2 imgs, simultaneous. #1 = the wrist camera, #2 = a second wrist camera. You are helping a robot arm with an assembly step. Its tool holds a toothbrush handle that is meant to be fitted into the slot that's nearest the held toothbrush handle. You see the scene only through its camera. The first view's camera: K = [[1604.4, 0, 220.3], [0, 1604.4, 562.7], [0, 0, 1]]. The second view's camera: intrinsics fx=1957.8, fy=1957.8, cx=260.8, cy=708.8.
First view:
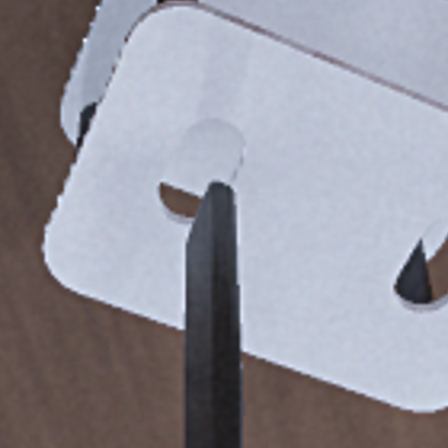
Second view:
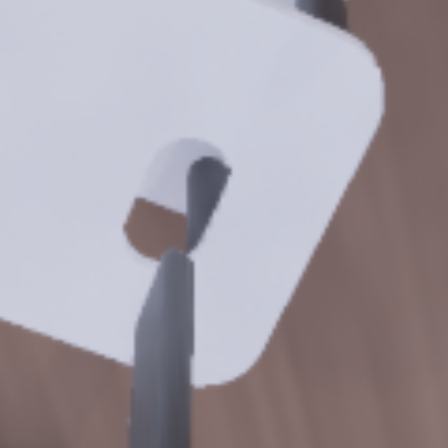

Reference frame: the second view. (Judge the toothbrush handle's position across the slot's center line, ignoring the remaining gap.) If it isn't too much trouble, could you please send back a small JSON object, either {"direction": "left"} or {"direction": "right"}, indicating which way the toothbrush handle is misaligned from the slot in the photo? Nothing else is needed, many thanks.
{"direction": "left"}
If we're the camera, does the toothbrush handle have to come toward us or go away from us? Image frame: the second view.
toward us
